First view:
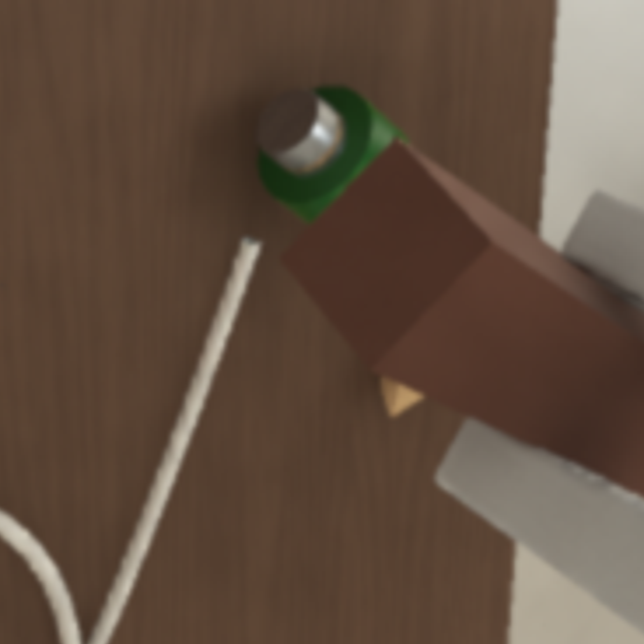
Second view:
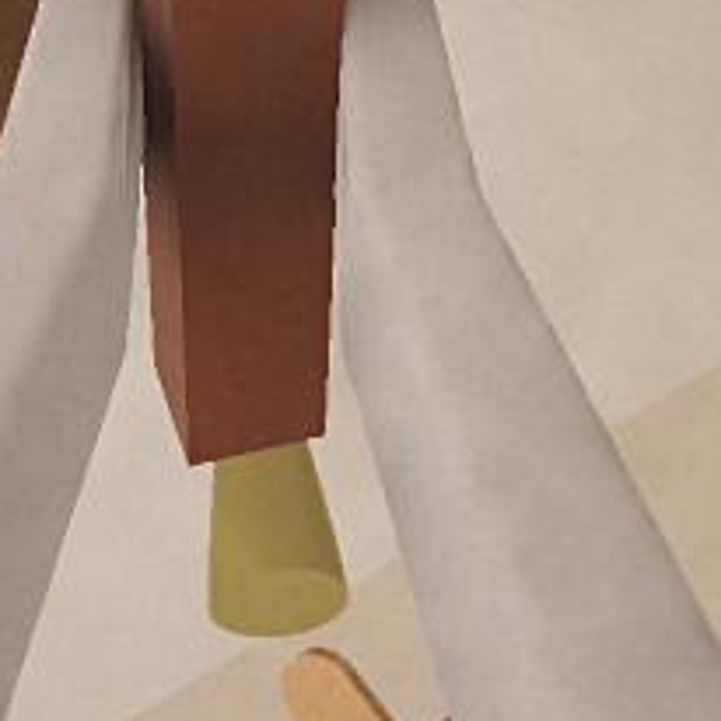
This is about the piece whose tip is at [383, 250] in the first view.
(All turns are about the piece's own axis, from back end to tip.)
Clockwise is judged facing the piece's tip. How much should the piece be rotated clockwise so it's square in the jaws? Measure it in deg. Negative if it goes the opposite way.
-17
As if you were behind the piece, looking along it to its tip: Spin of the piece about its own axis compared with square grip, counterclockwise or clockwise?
Counterclockwise
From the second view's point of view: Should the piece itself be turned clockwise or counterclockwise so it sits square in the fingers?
Clockwise
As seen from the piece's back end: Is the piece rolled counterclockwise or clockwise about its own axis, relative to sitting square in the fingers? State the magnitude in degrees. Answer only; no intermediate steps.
Counterclockwise, 17°
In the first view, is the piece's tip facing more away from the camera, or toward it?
Toward
